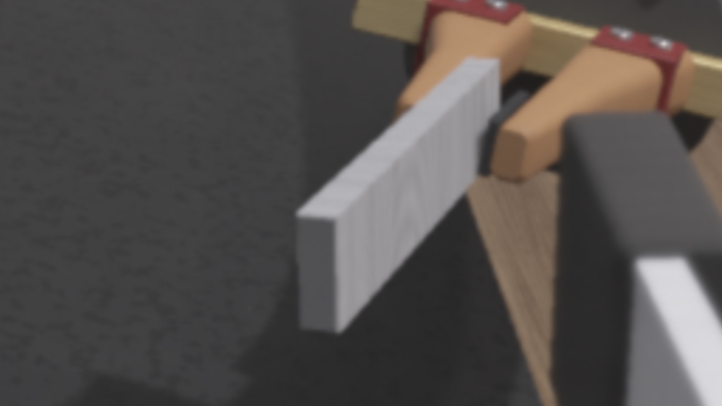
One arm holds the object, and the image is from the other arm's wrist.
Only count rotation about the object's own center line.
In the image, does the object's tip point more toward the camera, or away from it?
toward
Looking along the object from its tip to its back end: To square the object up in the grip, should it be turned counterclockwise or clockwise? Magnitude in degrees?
clockwise, 11°
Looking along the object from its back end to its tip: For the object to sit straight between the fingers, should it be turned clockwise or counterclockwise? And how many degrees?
counterclockwise, 11°
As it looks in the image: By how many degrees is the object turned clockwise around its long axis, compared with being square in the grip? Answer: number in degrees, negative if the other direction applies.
-11
